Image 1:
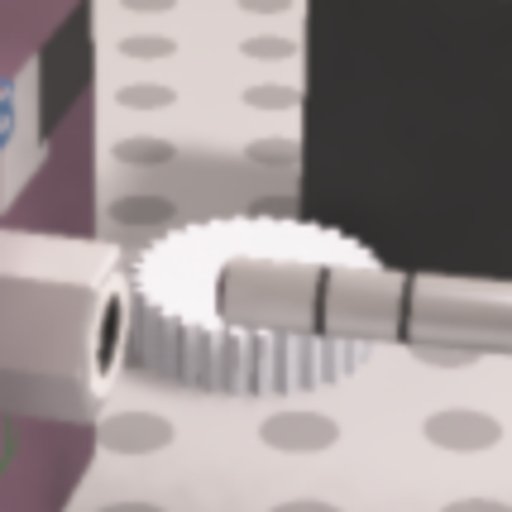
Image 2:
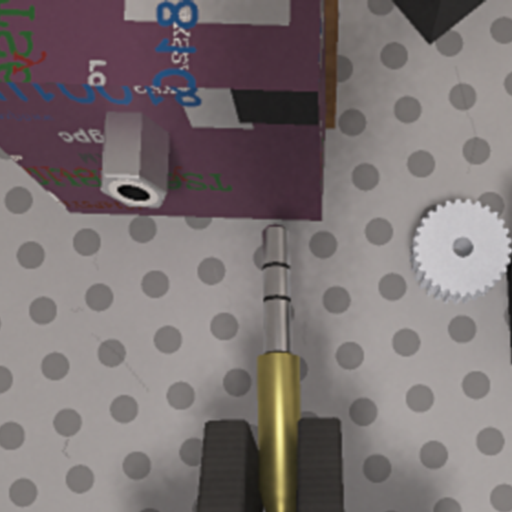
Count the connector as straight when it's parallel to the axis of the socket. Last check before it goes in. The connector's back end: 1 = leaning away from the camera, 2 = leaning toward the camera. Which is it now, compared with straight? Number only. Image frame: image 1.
1

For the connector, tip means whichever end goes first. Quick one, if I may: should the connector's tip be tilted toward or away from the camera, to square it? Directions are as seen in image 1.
Away

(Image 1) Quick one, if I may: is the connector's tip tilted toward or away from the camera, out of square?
Toward

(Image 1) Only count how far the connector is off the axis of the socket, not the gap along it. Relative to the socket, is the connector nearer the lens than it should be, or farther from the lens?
Farther

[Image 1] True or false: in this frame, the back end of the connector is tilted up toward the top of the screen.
True

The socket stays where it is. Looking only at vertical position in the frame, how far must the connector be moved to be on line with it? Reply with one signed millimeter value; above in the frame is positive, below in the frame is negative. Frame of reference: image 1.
-4.8 mm
